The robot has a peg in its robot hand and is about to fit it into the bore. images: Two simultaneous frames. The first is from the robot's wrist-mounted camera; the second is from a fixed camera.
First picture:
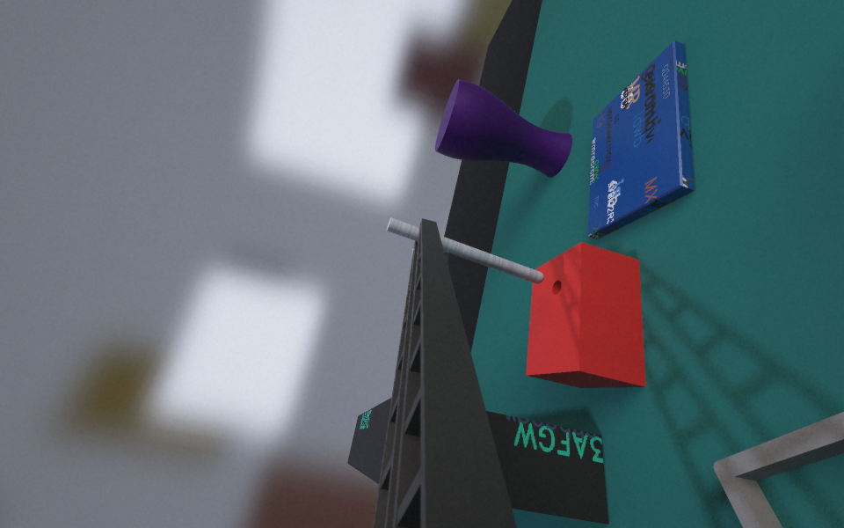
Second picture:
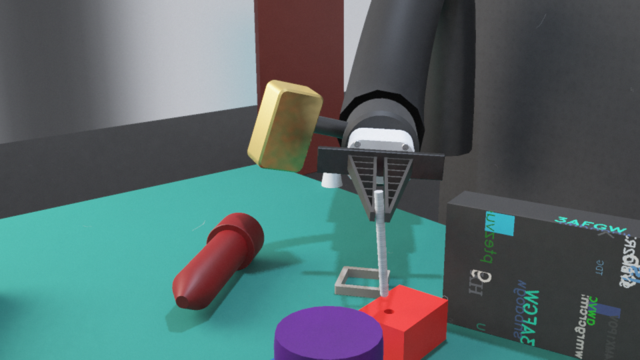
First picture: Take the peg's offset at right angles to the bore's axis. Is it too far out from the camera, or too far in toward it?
Too far in toward the camera, 3 mm.

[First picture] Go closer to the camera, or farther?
Farther.

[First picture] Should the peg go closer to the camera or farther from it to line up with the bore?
Farther

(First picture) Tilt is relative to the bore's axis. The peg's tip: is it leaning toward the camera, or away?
away

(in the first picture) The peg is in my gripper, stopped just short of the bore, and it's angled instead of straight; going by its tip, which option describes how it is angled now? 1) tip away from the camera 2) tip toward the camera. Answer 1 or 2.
1

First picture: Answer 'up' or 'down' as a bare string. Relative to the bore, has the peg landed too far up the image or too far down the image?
up

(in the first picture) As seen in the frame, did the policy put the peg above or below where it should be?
Above

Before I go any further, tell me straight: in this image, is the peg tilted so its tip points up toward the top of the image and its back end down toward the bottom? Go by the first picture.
No

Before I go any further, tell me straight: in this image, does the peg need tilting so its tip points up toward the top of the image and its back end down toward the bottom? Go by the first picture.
Yes

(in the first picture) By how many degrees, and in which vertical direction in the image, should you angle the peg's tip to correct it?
4° up
